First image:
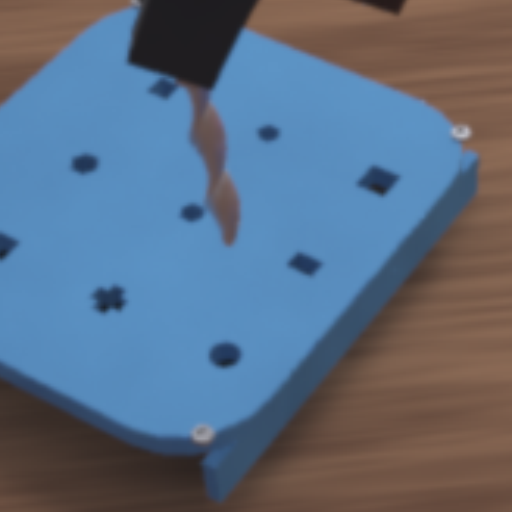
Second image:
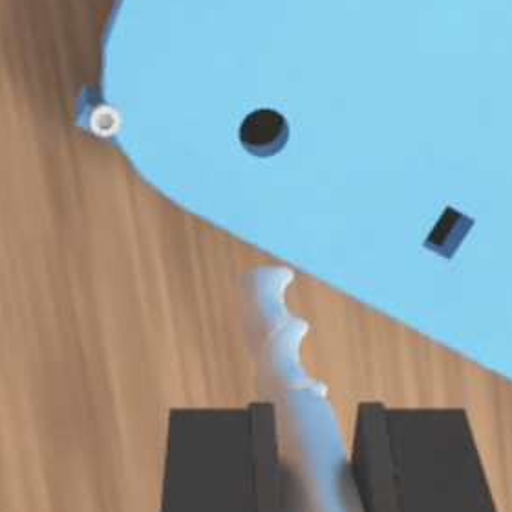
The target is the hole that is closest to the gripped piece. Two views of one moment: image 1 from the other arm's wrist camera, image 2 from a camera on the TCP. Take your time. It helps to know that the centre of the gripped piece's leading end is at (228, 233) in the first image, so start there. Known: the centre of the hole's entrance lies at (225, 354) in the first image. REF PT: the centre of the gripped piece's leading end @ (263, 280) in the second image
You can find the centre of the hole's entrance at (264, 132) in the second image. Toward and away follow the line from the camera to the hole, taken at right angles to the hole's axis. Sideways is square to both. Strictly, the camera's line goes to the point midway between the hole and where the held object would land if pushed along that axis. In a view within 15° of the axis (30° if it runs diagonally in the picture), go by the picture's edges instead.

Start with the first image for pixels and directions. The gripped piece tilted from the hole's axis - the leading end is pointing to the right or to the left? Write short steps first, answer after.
Leading end at (228, 233)
30 mm back along its center line: (200, 105)
If it were straight, that would be at (209, 97)
The difference has a component of 10.8 px to the left
At about 6.45 px/mm, that's 10.8 / 6.45 = 1.7 mm
Its back end leans asin(1.7 / 30) = 3° that way, so its leading end points to the right
Answer: Right
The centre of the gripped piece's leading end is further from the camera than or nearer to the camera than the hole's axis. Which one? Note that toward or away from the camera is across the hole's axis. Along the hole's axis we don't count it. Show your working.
The first image: leading end at (228, 233), hole at (225, 354)
The second image: leading end at (263, 280), hole at (264, 132)
Let g be the gap along the axis, d the offset away from the first image's camera, and s the offset to the right in the first image
s ≈ 3.7 mm
In the first image it looks 20.4 mm out along the axis: 0.65 g + 0.76 d - 0.01 s = 20.4
In the second image it looks -6.6 mm across the axis (right is positive): 0.97 d - 0.26 s = -6.6
Solving: g = 38.2 mm, d = -5.8 mm
Answer: Nearer
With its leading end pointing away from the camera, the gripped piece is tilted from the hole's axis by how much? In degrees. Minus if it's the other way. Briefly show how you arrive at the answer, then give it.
Leading end at (228, 233)
30 mm back along its center line: (200, 105)
If it were straight, that would be at (209, 97)
The difference has a component of 6.3 px nearer to the camera
At about 4.31 px/mm, that's 6.3 / 4.31 = 1.5 mm
Its back end leans asin(1.5 / 30) = 3° that way, so its leading end points further from the camera
Answer: 3
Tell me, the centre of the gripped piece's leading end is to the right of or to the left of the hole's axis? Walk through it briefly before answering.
Leading end at (228, 233), hole at (225, 354)
Gap along the axis ≈ 38.2 mm
Pushed straight in, it lands at (247, 375)
Its miss has a component of 19.5 px to the right
Scale that way ≈ 5.26 px/mm
Offset = 19.5 / 5.26 = 3.7 mm
Answer: Right
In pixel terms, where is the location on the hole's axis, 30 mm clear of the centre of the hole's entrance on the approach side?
(208, 245)
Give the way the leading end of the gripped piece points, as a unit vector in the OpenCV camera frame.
[0.04, 0.53, 0.85]
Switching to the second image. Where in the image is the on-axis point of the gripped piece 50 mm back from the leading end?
(316, 500)
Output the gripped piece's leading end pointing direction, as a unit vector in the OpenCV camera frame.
[0.00, -0.28, 0.96]
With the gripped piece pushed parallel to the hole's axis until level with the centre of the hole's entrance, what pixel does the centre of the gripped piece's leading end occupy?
(223, 170)
